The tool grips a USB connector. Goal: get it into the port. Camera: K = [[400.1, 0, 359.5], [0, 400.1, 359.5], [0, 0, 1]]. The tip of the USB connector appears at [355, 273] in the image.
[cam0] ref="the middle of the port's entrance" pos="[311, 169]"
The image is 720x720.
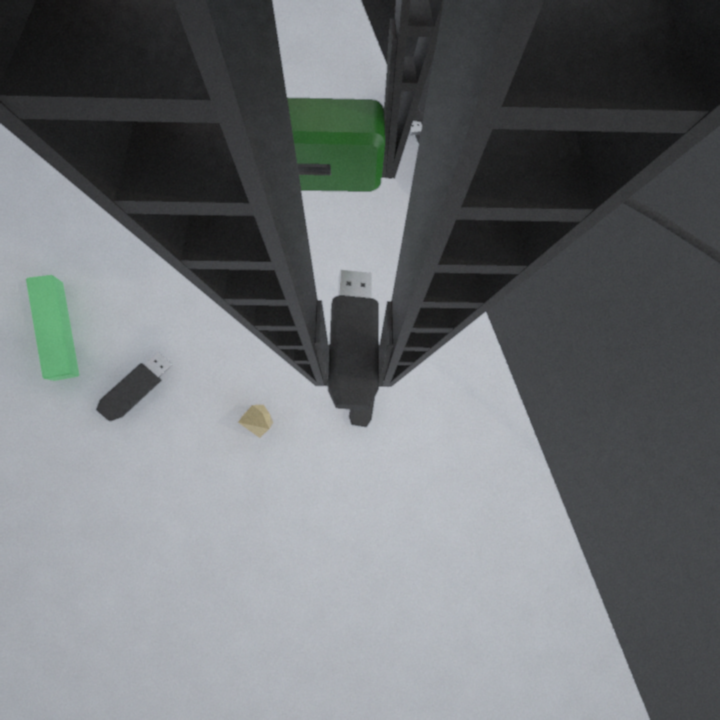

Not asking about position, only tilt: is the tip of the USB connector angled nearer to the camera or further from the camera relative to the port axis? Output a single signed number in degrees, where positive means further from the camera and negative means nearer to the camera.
1
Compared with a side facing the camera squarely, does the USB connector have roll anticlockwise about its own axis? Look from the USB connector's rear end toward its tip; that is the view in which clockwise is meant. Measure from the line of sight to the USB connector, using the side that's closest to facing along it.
no
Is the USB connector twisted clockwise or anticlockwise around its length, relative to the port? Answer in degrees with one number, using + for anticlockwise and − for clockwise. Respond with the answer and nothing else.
-9
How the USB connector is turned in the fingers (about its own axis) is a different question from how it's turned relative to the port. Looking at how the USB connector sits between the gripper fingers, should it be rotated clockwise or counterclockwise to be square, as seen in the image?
Counterclockwise
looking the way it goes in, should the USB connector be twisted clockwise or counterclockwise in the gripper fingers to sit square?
counterclockwise
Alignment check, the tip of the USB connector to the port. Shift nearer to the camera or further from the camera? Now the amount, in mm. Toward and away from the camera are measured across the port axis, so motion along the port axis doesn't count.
nearer, 26 mm
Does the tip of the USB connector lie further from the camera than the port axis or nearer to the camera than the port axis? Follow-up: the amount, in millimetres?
further, 26 mm
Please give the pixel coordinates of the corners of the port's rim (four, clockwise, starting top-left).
[291, 163], [330, 163], [331, 175], [294, 174]
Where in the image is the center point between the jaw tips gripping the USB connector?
[353, 369]
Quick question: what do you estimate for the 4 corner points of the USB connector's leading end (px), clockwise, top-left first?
[340, 269], [372, 272], [369, 278], [338, 275]
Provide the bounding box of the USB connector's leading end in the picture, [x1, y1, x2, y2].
[338, 269, 372, 278]
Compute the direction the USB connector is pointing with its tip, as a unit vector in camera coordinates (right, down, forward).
[0.01, -0.94, 0.33]
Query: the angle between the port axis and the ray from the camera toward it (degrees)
46 degrees
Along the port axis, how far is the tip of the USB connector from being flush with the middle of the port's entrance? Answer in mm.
22 mm
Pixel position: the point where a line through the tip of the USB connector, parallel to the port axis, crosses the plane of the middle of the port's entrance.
[355, 223]
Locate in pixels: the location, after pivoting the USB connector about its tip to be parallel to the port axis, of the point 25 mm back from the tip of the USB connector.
[354, 335]
